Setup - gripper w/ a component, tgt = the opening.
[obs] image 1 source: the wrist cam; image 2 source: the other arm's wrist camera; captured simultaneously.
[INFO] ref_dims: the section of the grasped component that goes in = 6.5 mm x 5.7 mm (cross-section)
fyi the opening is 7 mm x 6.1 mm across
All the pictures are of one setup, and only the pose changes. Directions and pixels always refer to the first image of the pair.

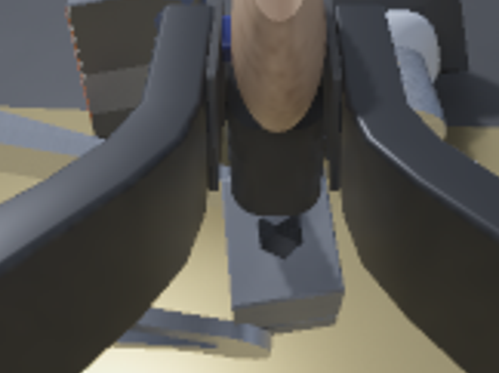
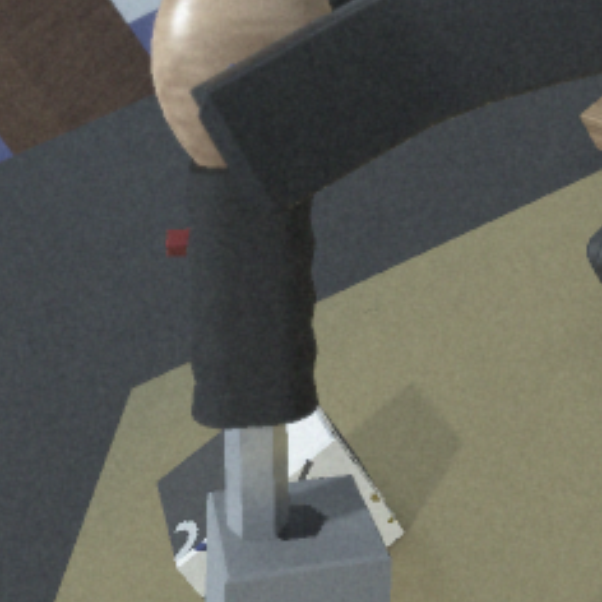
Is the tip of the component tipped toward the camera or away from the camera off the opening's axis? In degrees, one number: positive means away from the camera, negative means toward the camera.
-2
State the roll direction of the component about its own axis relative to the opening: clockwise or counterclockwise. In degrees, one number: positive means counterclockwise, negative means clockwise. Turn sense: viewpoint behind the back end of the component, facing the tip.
-8
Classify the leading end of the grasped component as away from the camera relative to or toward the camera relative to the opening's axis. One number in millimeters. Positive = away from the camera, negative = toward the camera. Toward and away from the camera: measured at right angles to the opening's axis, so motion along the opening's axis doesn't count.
4
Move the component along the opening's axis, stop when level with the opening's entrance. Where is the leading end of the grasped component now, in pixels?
(275, 202)

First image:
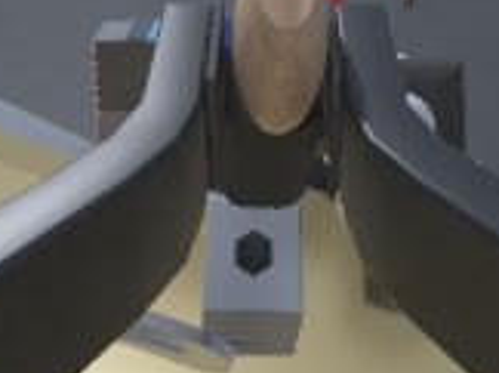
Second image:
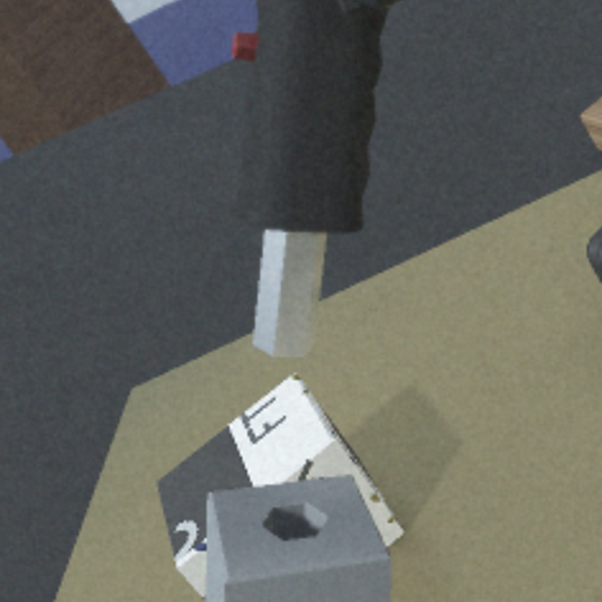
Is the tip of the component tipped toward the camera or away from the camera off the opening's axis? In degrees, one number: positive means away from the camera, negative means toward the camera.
5
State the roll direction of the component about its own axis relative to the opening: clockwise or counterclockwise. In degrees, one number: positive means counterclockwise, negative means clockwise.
0
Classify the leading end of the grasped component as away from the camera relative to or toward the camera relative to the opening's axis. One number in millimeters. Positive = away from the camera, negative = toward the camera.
2
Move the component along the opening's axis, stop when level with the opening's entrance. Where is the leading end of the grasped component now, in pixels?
(254, 241)
